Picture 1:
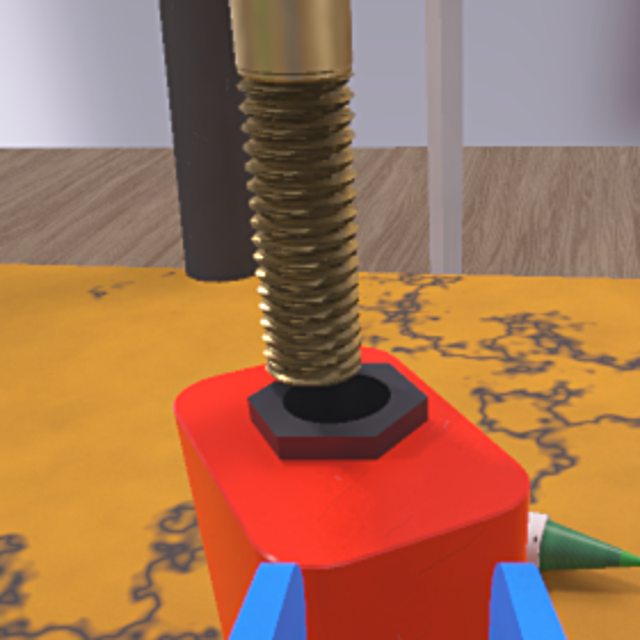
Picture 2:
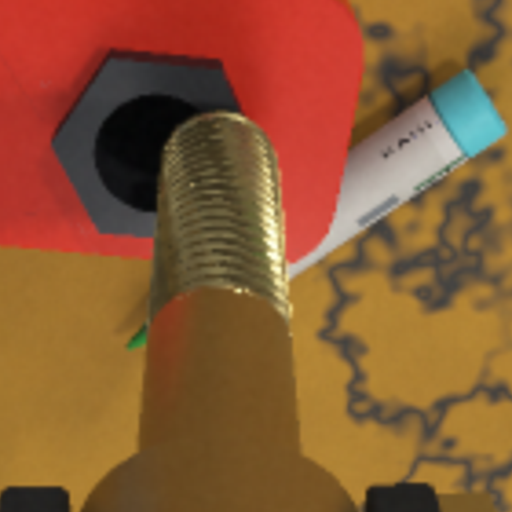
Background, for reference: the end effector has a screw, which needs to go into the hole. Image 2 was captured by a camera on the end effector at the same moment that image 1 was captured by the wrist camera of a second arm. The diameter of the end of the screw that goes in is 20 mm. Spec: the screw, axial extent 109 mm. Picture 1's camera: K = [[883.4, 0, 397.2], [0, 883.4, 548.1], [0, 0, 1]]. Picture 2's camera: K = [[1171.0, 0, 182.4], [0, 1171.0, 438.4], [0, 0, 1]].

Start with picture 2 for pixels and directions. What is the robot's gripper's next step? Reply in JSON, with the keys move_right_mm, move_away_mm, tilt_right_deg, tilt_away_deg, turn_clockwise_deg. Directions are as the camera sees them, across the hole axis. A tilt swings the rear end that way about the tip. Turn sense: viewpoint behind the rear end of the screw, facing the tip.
{"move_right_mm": -10.5, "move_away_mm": -0.7, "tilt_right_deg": 1, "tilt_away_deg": -2, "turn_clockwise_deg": 0}
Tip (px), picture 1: (314, 367)
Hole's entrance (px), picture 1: (336, 397)
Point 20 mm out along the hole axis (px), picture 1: (327, 299)
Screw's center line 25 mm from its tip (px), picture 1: (306, 244)
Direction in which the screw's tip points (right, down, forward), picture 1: [0.00, 0.80, 0.61]
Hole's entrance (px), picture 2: (157, 155)
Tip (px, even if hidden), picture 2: (219, 164)
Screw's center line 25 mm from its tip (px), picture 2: (219, 237)
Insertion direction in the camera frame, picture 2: [0.00, -0.60, 0.80]
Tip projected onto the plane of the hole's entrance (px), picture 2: (219, 159)
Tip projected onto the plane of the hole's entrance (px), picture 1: (315, 376)
